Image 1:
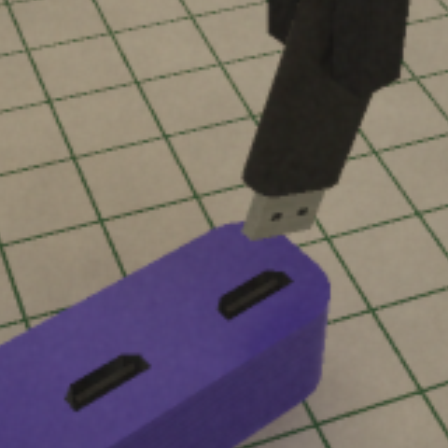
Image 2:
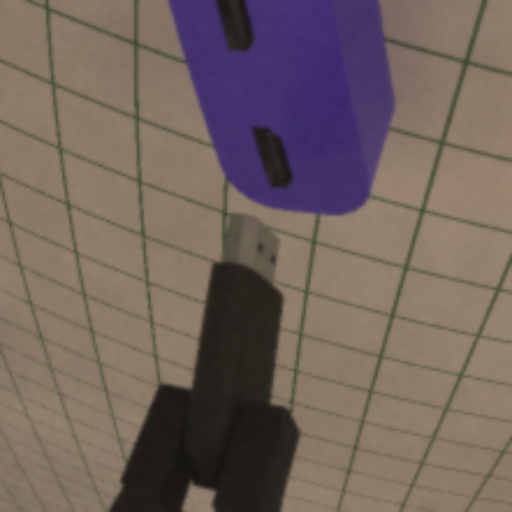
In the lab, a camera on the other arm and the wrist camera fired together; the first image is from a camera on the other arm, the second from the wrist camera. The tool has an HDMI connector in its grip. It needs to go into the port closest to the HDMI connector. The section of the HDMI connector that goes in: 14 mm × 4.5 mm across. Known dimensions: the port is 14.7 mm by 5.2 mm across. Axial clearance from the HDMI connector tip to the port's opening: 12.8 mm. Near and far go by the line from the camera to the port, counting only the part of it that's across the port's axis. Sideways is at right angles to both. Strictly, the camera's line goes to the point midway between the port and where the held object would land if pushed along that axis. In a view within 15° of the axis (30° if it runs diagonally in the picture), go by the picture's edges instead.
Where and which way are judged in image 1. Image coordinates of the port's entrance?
(252,292)

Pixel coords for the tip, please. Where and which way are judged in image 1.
(272,228)

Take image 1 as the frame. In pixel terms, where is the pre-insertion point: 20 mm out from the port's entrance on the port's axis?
(254,207)

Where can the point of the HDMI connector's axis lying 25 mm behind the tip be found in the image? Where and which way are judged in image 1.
(322,91)

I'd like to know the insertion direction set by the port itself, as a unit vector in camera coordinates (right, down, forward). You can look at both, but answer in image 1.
[-0.03, 0.64, 0.77]

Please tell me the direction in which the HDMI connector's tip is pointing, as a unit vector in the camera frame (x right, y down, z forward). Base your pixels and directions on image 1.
[-0.30, 0.78, 0.55]

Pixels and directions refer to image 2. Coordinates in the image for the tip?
(258,228)

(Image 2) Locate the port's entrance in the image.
(273,158)

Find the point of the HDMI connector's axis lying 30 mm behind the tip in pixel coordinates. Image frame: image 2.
(231,403)

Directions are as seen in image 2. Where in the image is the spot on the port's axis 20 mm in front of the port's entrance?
(238,244)

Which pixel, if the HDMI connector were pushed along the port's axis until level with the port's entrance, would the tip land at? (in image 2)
(279,175)

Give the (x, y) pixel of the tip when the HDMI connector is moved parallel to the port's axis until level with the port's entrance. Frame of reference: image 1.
(270,281)

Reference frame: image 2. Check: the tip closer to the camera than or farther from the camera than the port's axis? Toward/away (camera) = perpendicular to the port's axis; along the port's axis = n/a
Farther

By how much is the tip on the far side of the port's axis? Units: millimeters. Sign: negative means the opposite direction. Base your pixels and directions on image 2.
3.6

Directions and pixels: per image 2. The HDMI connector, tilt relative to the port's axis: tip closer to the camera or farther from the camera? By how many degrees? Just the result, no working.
Closer, 19 degrees

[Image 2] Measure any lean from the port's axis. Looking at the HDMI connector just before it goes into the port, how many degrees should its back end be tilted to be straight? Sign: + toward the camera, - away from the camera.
+19°

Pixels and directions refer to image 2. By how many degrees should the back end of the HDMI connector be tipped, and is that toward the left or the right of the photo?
11°, toward the left.

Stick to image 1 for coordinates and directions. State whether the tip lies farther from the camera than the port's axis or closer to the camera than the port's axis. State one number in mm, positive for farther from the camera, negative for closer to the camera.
2.8

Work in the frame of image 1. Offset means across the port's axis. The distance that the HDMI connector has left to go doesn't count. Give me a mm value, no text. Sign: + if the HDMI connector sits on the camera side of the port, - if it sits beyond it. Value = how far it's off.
-2.8
